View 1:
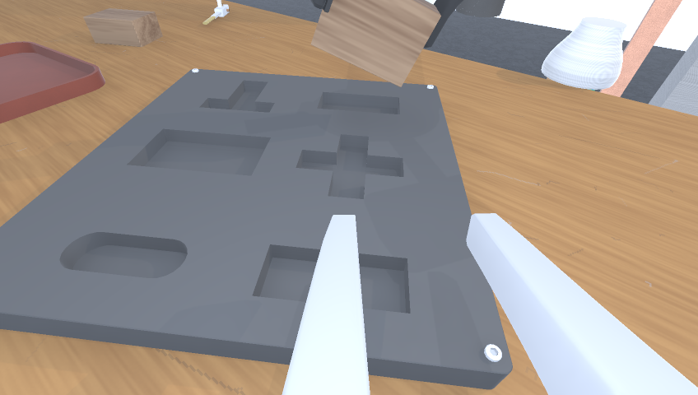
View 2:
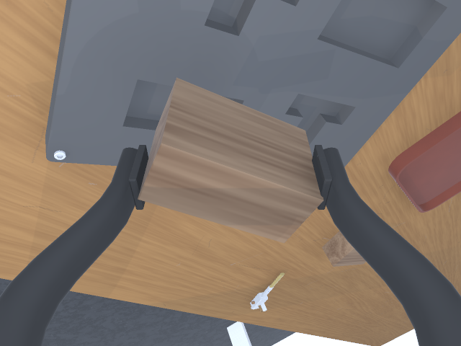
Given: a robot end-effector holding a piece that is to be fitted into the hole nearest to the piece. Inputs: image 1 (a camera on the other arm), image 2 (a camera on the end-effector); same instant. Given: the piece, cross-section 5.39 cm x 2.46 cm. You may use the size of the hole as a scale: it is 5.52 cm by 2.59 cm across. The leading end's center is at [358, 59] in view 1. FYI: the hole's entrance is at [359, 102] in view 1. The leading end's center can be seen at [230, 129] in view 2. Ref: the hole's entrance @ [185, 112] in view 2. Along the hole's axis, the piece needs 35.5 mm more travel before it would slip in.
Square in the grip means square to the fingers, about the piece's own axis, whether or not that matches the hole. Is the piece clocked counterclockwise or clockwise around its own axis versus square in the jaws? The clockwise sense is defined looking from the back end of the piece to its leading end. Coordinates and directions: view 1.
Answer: Clockwise

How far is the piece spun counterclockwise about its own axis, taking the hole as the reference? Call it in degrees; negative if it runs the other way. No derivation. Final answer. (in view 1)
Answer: 0.1

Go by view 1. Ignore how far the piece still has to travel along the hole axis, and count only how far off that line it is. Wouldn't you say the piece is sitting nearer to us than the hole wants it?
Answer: Yes

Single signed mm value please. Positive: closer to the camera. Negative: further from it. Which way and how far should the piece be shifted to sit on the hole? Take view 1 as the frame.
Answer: -19.8

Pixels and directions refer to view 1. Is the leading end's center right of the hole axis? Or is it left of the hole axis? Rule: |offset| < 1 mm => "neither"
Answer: Left

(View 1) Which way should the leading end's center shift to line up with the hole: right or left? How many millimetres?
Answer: 2.5 mm right

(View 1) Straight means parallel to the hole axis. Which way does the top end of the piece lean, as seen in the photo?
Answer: Right

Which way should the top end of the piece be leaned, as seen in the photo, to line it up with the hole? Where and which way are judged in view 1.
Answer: Left

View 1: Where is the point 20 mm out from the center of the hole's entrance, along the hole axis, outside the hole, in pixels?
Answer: [361, 73]

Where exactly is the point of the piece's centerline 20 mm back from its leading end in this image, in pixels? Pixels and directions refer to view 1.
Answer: [374, 23]

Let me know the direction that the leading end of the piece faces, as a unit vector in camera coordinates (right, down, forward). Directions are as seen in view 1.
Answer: [-0.39, 0.67, 0.63]

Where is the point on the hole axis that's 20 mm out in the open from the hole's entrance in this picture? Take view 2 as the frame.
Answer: [197, 140]

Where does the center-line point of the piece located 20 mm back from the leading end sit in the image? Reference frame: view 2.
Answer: [230, 161]

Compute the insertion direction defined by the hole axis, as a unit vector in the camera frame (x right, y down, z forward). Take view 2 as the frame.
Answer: [-0.34, -0.72, 0.60]

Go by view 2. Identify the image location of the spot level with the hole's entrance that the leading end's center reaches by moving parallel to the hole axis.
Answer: [204, 79]

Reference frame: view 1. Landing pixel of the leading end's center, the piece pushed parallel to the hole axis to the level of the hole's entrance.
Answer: [354, 116]
